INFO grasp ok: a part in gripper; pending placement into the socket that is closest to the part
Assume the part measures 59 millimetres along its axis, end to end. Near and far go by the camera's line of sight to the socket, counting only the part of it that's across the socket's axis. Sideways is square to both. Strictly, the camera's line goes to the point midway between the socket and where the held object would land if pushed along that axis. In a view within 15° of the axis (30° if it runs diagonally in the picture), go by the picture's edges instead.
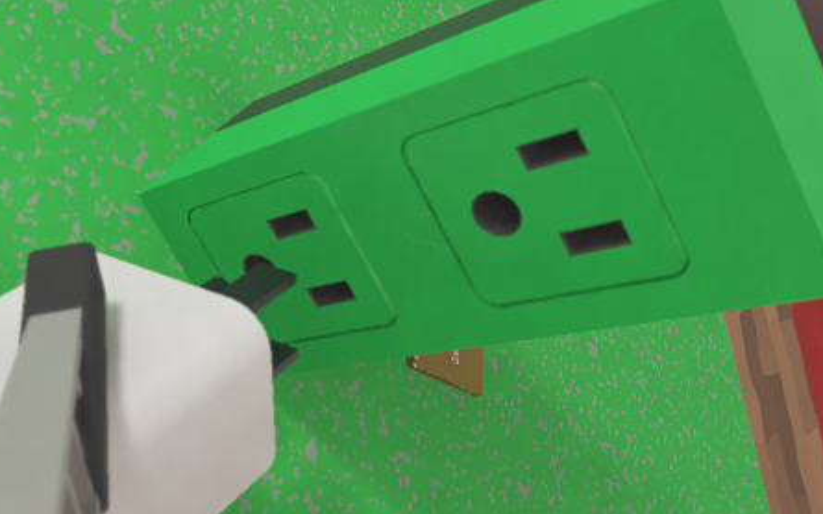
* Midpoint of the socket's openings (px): [287, 265]
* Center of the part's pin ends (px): [253, 299]
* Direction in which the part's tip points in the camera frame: [0.61, -0.38, 0.69]
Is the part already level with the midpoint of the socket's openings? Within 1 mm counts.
No
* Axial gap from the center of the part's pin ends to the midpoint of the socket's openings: 10 mm
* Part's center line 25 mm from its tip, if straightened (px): [153, 403]
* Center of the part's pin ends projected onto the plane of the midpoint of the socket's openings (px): [286, 266]
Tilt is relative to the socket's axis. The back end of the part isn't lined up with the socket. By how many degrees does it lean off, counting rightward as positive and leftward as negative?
-7.7°
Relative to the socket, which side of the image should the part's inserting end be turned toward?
Left
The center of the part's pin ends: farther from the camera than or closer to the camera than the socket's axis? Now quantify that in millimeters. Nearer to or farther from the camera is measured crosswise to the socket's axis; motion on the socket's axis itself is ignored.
0 mm
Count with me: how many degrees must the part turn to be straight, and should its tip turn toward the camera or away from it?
3.2 degrees, toward the camera.
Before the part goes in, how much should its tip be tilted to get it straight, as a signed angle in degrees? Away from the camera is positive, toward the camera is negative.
-3.2°
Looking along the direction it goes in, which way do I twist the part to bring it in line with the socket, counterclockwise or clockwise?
Twist it 27.2° counterclockwise.
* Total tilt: 8.4°
